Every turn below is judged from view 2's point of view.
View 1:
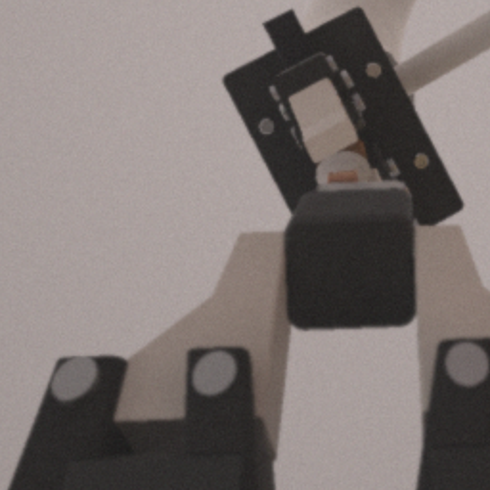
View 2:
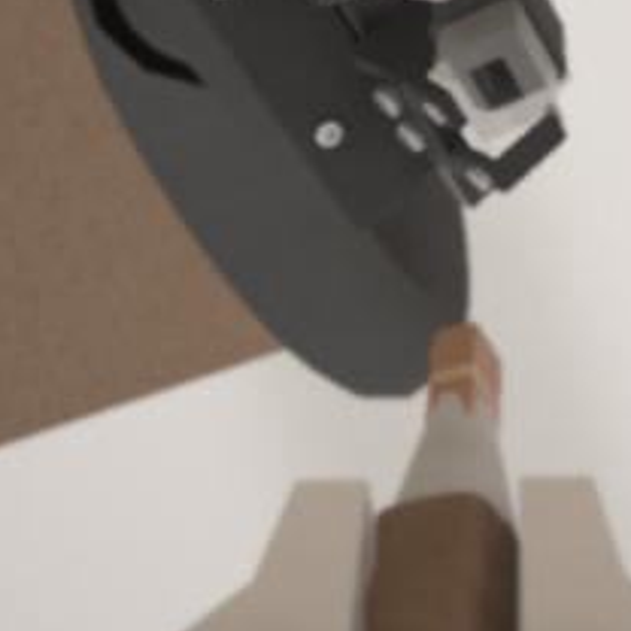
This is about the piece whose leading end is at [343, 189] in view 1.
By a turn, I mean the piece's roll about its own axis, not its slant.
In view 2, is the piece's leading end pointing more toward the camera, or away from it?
Away

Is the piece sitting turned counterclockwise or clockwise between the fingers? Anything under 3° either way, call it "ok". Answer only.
Counterclockwise
